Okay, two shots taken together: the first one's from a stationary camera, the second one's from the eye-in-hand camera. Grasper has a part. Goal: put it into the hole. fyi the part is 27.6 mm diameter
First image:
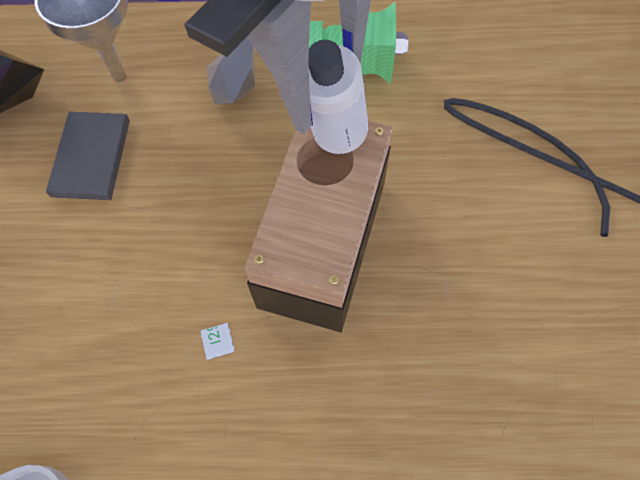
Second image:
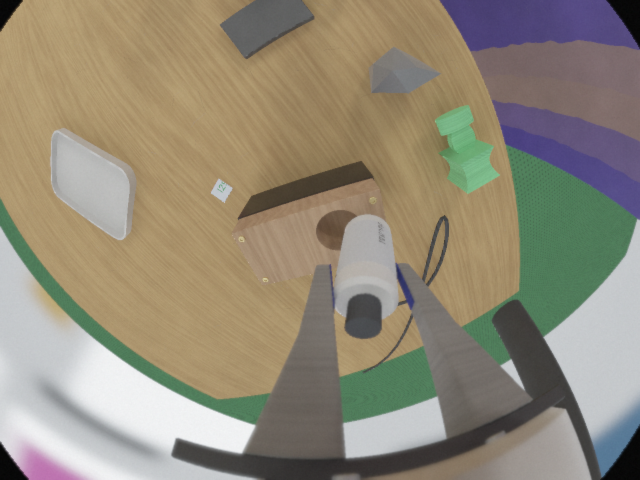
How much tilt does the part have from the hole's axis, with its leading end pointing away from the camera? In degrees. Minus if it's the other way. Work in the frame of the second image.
3.8
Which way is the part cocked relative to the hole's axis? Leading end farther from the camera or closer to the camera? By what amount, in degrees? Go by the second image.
Farther, 3.8 degrees
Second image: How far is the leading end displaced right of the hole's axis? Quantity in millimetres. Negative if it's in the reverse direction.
16
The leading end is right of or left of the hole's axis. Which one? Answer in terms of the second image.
Right
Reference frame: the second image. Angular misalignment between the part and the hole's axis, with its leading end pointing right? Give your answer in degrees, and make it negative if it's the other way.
11.0
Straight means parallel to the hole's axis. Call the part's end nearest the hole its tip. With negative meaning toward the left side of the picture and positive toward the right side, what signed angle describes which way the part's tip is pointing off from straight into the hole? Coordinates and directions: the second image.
+11.0°
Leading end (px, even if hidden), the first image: x=340, y=129
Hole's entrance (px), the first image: x=325, y=160
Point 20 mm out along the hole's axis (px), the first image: x=324, y=137
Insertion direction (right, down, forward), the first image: [0.01, 0.41, 0.91]
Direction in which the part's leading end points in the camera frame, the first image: [0.13, 0.25, 0.96]
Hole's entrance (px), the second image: x=339, y=231
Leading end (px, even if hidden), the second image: x=367, y=234
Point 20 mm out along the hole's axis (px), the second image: x=342, y=250
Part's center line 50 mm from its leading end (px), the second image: x=365, y=295
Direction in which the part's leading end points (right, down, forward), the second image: [0.20, -0.52, 0.83]
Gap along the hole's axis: 6 mm
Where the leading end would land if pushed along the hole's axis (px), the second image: x=365, y=229
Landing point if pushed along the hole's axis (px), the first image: x=340, y=136
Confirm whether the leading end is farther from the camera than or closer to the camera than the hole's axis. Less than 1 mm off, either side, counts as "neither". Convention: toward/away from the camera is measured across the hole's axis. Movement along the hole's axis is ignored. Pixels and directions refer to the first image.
Farther
